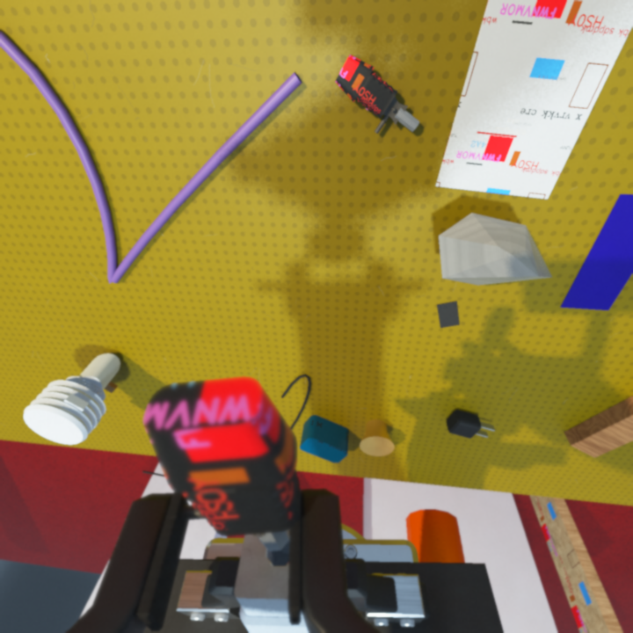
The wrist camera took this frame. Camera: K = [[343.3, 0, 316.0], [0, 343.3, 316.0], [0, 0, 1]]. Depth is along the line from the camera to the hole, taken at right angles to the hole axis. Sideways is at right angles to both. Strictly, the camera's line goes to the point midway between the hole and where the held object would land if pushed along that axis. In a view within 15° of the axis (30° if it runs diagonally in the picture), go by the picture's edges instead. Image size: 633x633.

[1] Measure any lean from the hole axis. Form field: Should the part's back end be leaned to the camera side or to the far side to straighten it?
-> The back end should be leaned 6.4° to the far side.
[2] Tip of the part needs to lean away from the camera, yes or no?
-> No
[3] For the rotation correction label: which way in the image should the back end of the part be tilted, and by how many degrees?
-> Right, 3.7°
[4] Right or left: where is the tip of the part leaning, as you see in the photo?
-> right
